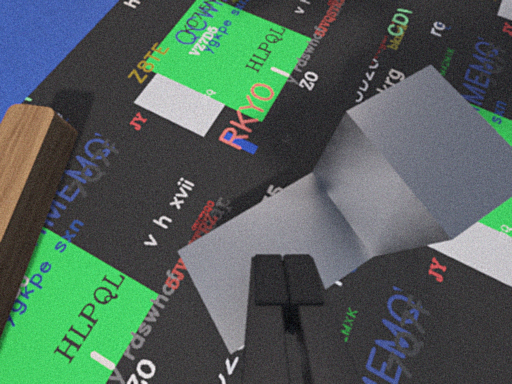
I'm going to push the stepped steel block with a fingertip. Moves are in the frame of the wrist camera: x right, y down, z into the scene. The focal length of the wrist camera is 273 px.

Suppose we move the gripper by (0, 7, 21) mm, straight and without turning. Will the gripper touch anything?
No
